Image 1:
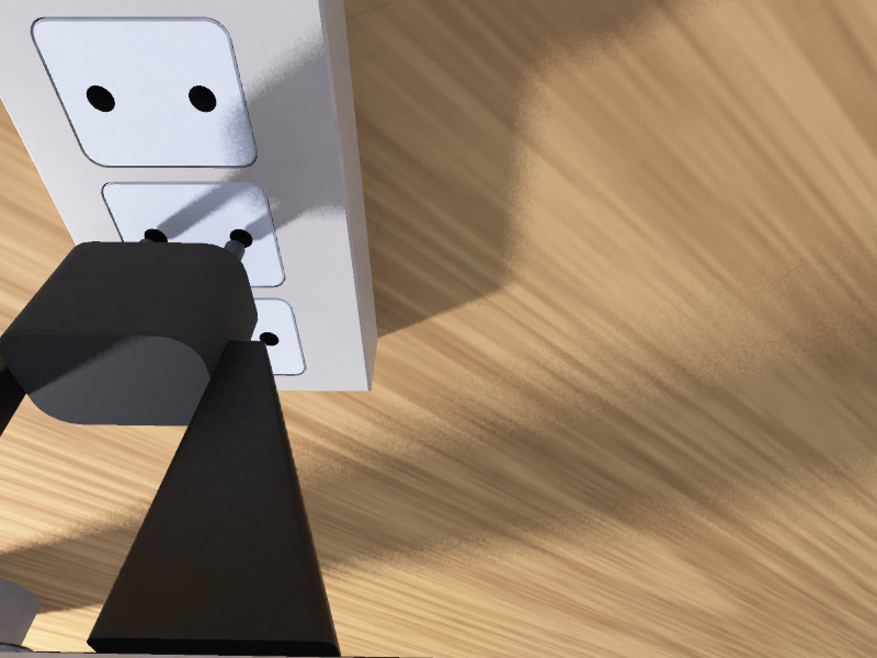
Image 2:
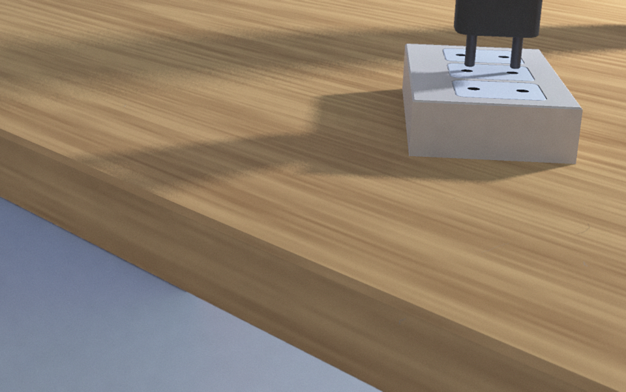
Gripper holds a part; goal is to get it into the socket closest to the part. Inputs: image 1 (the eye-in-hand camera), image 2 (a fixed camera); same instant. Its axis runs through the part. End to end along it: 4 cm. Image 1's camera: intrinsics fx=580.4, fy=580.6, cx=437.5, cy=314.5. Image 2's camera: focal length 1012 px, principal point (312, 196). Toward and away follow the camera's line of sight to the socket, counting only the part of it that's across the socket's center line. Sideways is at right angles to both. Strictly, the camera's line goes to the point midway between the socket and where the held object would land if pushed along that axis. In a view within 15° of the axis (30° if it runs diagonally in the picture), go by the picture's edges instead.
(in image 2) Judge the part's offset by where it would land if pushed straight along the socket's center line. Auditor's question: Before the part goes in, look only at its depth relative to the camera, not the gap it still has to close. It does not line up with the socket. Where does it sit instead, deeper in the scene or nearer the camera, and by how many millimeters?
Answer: Deeper in the scene, 0.9 mm

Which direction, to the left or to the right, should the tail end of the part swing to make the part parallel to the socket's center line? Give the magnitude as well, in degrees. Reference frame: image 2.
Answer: 0 degrees

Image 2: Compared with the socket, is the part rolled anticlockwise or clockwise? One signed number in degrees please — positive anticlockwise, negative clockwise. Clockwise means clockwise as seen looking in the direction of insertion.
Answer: -1

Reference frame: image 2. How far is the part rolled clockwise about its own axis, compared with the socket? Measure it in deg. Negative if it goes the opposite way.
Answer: 1

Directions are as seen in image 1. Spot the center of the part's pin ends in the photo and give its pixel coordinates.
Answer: (192, 246)

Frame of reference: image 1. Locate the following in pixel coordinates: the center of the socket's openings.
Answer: (198, 238)

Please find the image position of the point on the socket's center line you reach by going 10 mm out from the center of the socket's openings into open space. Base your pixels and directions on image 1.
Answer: (183, 265)

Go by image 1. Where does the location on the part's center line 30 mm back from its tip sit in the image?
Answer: (138, 342)

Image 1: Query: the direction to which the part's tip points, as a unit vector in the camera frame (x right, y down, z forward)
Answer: [0.01, -0.67, 0.74]

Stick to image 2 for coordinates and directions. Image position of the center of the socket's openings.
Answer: (489, 71)

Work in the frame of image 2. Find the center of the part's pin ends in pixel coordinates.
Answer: (492, 67)

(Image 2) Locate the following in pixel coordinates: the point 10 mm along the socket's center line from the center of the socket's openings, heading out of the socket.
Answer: (491, 48)

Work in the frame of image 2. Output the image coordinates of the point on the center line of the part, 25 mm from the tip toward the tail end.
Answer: (497, 7)

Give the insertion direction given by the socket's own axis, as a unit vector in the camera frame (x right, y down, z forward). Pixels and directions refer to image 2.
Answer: [-0.03, 0.94, 0.34]

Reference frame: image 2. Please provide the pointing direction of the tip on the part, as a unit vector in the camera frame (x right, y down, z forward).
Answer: [-0.03, 0.94, 0.34]

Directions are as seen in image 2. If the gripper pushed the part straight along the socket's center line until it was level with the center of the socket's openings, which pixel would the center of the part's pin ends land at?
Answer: (491, 71)

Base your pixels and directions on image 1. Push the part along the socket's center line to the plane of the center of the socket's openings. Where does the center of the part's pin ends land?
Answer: (195, 241)

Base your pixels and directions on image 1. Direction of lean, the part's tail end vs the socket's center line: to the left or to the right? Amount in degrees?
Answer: 0 degrees

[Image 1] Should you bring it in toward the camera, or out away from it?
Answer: In toward the camera

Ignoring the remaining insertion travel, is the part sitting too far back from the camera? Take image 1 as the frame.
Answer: Yes.
